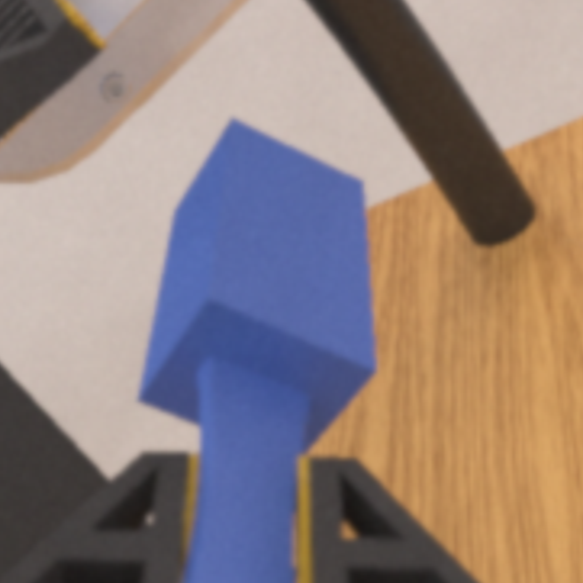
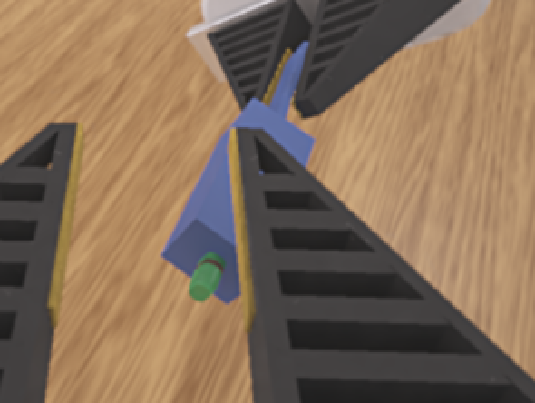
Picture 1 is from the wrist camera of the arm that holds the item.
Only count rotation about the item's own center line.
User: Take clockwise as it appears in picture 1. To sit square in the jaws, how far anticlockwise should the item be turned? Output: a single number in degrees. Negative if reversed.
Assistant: 27
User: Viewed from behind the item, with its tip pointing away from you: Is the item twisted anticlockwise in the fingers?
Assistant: no
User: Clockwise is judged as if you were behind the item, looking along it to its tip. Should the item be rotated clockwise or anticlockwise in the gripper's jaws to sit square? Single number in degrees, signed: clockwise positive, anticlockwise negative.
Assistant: -27
